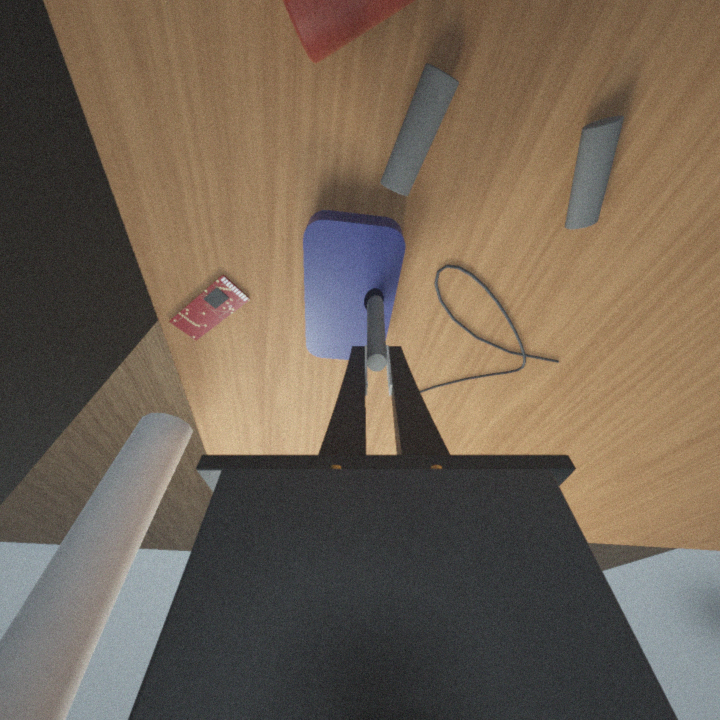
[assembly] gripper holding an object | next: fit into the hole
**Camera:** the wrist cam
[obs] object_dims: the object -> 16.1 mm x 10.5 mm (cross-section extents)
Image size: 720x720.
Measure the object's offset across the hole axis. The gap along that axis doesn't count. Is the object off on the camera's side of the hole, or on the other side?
the other side
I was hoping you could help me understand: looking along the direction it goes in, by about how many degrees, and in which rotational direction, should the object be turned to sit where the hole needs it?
6° clockwise
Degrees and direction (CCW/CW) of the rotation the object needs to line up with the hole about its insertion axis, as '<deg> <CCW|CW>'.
6 CW
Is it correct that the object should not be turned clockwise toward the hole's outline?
No
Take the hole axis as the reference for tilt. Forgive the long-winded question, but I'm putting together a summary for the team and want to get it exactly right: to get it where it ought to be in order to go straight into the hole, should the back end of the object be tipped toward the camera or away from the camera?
Toward
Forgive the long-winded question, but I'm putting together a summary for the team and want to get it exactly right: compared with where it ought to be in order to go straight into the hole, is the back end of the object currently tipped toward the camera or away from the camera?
Away
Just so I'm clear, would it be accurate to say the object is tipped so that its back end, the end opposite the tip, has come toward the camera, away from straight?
No
